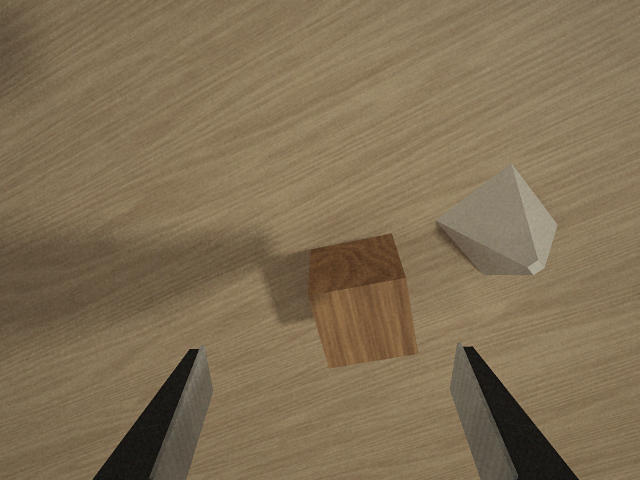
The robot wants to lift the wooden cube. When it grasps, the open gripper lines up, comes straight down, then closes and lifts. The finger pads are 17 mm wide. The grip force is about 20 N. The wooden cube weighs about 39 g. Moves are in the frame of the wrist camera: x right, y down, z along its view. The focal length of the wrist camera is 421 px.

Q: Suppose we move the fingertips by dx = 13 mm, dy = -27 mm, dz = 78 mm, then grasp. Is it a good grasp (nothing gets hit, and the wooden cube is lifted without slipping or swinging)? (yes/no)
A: yes

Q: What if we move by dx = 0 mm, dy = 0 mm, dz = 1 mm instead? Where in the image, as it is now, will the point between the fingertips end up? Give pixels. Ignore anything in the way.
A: (330, 366)

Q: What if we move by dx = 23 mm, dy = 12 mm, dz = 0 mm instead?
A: (414, 410)

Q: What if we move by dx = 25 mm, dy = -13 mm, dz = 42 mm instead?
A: (393, 300)

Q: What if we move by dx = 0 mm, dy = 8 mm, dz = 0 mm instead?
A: (330, 395)

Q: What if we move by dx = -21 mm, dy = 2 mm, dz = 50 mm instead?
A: (273, 333)

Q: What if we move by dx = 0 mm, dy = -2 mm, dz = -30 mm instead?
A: (334, 400)

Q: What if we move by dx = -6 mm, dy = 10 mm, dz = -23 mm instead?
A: (303, 442)

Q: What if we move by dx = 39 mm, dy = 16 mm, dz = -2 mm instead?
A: (476, 429)
